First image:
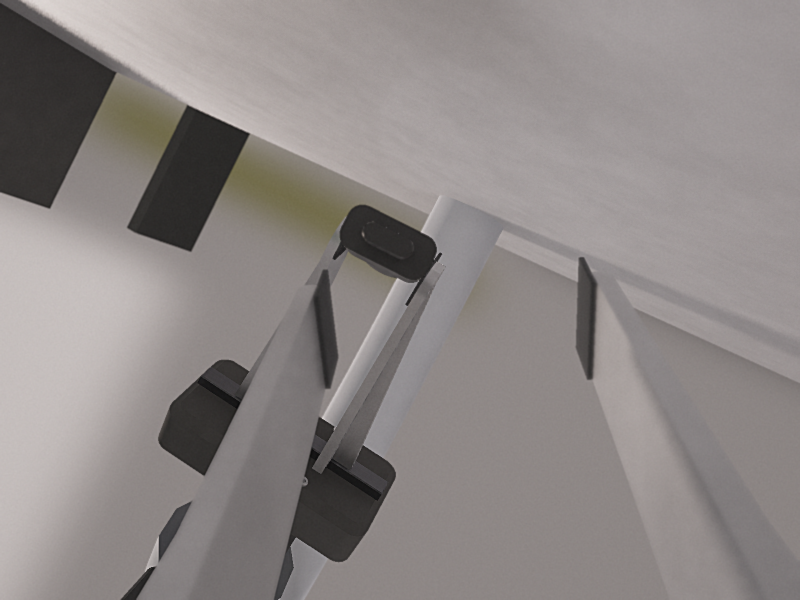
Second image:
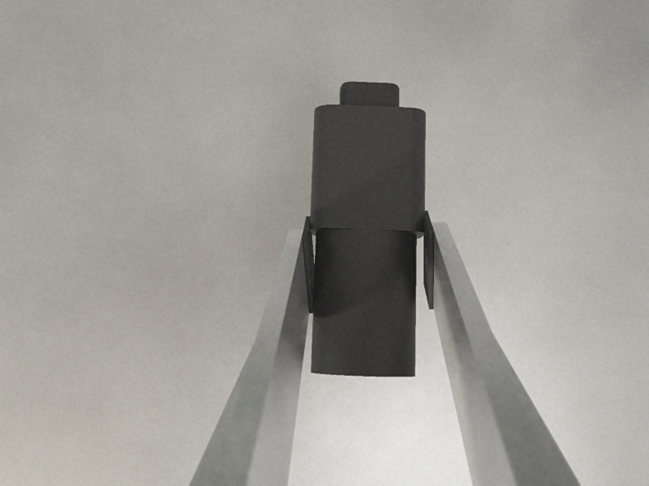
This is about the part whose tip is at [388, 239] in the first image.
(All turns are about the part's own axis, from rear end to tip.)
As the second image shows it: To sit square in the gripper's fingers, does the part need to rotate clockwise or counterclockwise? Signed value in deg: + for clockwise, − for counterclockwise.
-5
